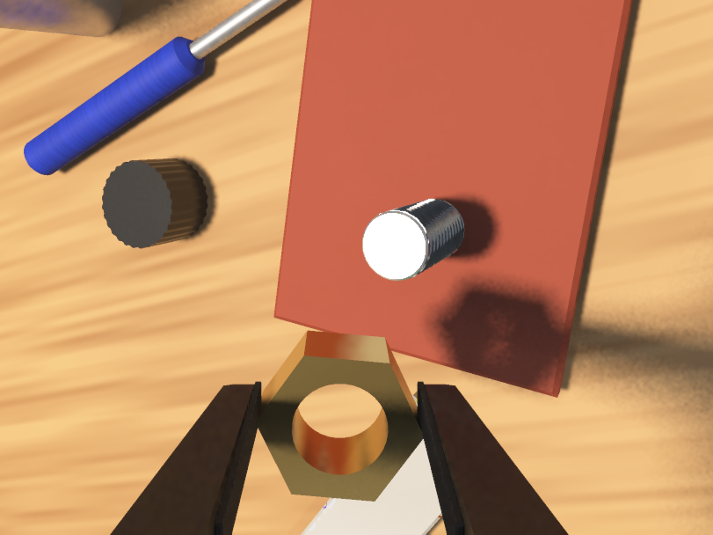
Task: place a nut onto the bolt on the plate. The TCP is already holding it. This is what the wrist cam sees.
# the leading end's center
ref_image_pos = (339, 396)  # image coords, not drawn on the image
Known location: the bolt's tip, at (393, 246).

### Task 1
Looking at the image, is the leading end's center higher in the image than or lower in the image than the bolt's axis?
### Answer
lower

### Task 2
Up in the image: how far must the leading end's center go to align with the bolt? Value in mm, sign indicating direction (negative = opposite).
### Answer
+19

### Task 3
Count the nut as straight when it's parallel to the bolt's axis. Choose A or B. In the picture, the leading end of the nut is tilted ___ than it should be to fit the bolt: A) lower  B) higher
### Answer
B

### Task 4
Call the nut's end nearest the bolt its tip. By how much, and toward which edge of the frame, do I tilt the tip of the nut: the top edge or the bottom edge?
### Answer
3.1° toward the bottom edge

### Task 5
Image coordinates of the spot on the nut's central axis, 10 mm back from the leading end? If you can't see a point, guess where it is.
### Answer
(339, 429)

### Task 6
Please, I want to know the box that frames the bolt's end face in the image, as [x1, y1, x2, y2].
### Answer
[361, 211, 427, 280]

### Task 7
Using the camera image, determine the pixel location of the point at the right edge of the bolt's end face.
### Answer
(427, 248)

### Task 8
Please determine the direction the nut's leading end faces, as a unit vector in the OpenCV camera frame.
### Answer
[0.00, -0.14, 0.99]

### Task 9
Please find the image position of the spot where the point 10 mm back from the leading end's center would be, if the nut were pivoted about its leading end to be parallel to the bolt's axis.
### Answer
(308, 422)

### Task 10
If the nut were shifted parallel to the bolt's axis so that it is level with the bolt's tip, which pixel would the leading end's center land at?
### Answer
(383, 361)
